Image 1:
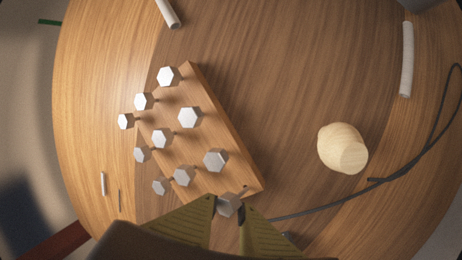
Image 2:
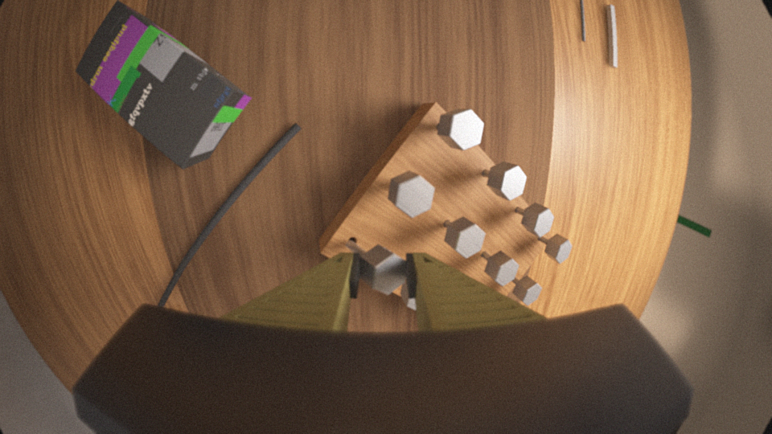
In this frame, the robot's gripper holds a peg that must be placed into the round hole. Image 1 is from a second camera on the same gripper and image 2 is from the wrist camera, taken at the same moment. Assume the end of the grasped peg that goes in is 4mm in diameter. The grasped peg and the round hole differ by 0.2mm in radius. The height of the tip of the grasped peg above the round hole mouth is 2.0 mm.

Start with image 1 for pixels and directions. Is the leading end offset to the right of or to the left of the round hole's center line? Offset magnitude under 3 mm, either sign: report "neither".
neither
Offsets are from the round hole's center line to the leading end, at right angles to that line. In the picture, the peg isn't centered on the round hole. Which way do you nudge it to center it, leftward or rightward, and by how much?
Leftward, 1.9 mm
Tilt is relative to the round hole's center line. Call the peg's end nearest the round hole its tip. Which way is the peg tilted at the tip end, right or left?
Right
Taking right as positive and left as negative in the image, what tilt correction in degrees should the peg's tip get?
-17°
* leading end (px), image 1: (247, 188)
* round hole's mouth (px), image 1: (245, 187)
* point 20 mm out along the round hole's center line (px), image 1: (240, 200)
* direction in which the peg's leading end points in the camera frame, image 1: [0.55, -0.12, 0.83]
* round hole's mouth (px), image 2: (352, 241)
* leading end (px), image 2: (349, 244)
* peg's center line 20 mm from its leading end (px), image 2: (371, 260)
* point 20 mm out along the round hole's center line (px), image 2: (361, 261)
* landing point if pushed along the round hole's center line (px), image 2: (348, 242)
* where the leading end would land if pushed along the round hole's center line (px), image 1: (247, 187)
